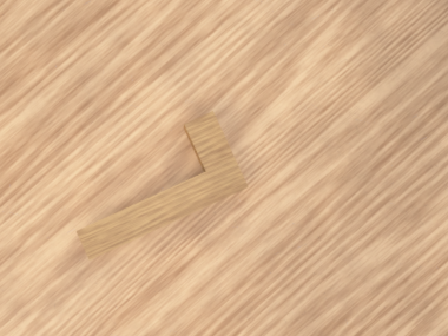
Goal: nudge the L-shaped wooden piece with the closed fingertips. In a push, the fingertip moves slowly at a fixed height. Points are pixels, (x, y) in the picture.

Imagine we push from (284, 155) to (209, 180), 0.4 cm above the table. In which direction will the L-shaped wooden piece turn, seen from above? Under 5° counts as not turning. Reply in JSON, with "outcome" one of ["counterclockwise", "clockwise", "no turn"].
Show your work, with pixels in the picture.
In the picture, it goes mostly left.
The center of mass is at (173, 193).
The push's line passes through the center of mass.
Pushing left, through the center of mass, slides it with almost no turn.
Answer: {"outcome": "no turn"}
